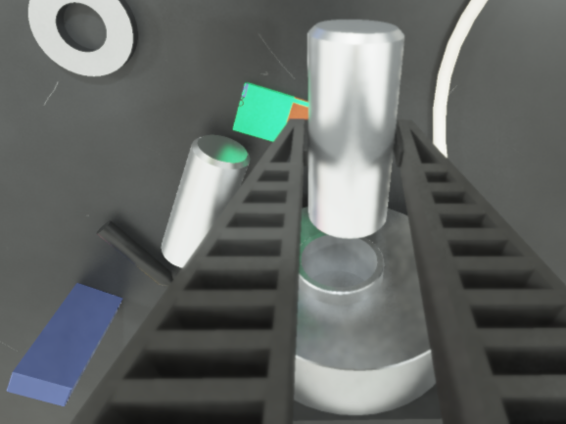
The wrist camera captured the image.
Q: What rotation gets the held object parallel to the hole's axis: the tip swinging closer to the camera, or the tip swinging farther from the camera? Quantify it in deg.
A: 0°

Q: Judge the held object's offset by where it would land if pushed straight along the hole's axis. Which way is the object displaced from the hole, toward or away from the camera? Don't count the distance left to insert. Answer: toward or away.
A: toward

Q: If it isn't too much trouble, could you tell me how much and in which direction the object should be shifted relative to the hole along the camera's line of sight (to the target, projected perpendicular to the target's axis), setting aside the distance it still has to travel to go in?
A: 5 mm away from the camera

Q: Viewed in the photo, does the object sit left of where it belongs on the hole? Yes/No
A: No

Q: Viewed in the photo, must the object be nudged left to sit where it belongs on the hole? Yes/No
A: Yes
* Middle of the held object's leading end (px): (347,217)
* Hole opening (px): (339,258)
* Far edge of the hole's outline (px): (340,234)
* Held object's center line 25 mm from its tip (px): (350,152)
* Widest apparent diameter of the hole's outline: 76 px
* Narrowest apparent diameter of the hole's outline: 53 px
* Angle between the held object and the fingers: 105°
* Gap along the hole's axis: 23 mm
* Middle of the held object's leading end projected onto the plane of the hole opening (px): (344,269)
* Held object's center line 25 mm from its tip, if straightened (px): (350,152)
